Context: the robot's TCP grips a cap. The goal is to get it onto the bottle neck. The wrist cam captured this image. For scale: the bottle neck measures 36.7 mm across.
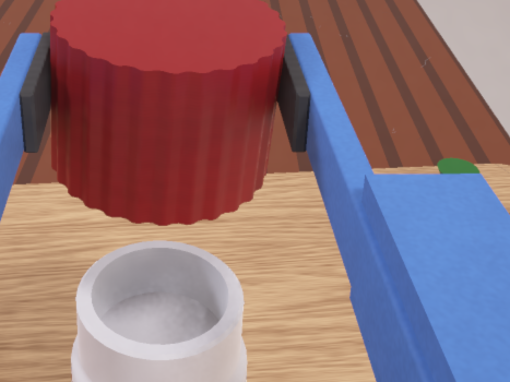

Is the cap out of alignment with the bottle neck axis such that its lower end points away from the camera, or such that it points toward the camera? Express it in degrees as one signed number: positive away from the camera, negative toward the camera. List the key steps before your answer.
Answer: If it were straight, the cap would be seen about 58° from end-on
It's seen about 56° from end-on
Its tail end leans 58 - 56 = 2° toward the camera, so its lower end points away from the camera
Final answer: +2

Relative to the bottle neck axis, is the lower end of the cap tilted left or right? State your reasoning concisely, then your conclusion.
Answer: Lower end at (159, 156)
30 mm back along its center line: (168, 20)
If it were straight, that would be at (161, 18)
The difference has a component of 7.8 px right
At about 5.42 px/mm, that's 7.8 / 5.42 = 1.4 mm
Its tail end leans asin(1.4 / 30) = 3° that way, so its lower end points left
Final answer: left

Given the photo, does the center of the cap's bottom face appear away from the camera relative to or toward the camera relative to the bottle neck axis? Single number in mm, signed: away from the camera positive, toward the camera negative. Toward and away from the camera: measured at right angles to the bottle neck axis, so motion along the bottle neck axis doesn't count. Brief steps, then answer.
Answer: Lower end at (159, 156), bottle neck at (160, 292)
Gap along the axis ≈ 34.4 mm
Pushed straight on, it lands at (157, 289)
Its miss has a component of 3.0 px away from the camera
Scale that way ≈ 3.19 px/mm
Offset = 3.0 / 3.19 = 0.9 mm
Final answer: +0.9

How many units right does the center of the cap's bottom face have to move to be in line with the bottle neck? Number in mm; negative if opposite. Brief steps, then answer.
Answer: Lower end at (159, 156), bottle neck at (160, 292)
Gap along the axis ≈ 34.4 mm
Pushed straight on, it lands at (157, 289)
Its miss has a component of 2.4 px left
Scale that way ≈ 4.55 px/mm
Offset = 2.4 / 4.55 = 0.5 mm
Final answer: +0.5
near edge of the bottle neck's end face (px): (159, 354)
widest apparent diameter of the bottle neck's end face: 161 px
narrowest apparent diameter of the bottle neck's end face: 113 px
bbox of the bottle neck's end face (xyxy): [79, 240, 240, 354]
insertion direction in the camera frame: [-0.02, 0.91, 0.41]
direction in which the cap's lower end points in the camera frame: [-0.06, 0.89, 0.44]
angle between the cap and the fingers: 88 degrees
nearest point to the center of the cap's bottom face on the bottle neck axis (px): (162, 158)
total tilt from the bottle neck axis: 3 degrees
